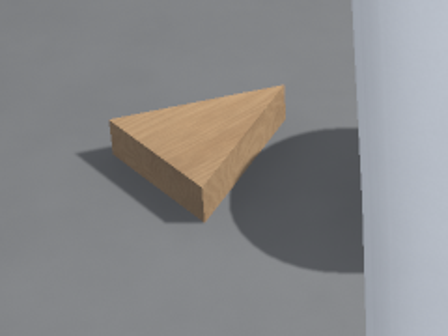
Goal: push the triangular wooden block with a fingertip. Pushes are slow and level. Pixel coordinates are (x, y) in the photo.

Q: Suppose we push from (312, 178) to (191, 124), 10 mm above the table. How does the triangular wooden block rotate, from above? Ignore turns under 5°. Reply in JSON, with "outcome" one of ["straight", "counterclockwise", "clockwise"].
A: {"outcome": "counterclockwise"}

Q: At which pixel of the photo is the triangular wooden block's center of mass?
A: (200, 146)

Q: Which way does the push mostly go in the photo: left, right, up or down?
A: left
